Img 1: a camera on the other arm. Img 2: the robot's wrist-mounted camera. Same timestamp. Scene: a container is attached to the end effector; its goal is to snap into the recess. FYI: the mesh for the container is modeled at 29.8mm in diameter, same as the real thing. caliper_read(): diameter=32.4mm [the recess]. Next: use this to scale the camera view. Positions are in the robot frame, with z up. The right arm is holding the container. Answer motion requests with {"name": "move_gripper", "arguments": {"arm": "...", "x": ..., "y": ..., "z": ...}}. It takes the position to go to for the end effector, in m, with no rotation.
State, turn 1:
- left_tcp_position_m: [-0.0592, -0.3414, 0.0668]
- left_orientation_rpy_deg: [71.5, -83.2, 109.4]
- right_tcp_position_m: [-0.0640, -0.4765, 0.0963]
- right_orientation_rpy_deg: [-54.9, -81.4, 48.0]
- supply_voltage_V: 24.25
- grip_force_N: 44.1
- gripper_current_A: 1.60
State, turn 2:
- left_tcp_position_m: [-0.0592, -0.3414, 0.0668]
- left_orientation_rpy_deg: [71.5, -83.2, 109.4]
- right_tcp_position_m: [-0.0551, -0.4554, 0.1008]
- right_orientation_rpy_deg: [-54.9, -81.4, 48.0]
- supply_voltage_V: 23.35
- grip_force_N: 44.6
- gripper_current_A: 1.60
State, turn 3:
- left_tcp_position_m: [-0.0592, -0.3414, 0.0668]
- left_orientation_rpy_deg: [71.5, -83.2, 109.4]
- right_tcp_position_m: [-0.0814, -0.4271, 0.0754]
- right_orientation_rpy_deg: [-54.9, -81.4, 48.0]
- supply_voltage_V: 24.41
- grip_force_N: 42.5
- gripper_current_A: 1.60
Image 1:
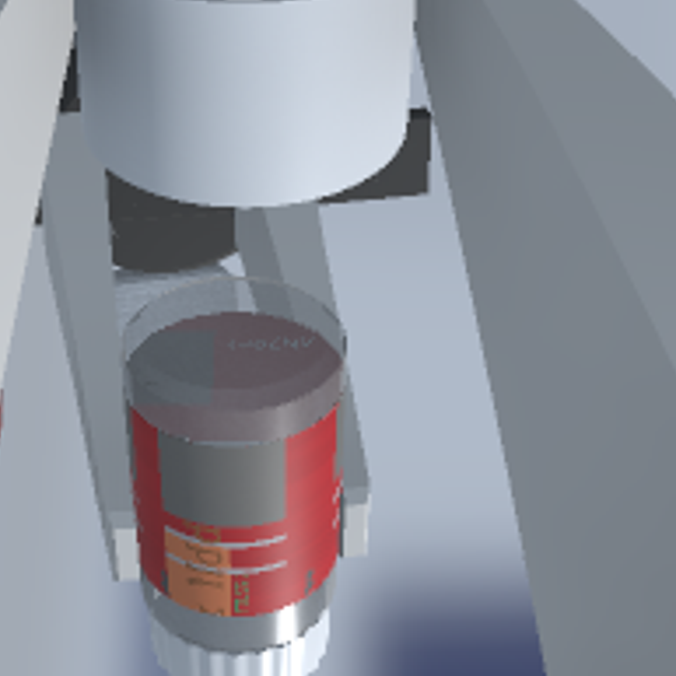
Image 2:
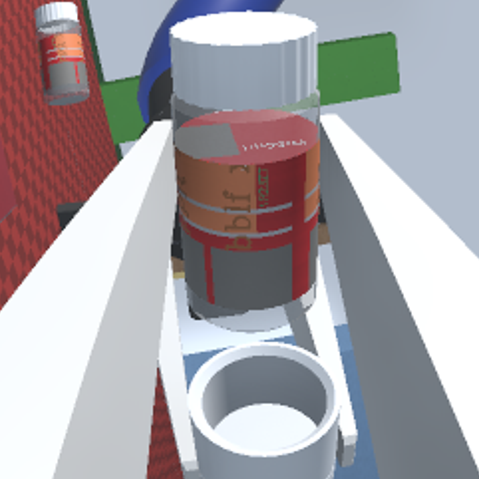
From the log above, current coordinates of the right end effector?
[-0.0814, -0.4271, 0.0754]
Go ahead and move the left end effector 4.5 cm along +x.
{"name": "move_gripper", "arguments": {"arm": "left", "x": -0.0142, "y": -0.3414, "z": 0.0668}}
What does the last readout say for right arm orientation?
[-54.9, -81.4, 48.0]
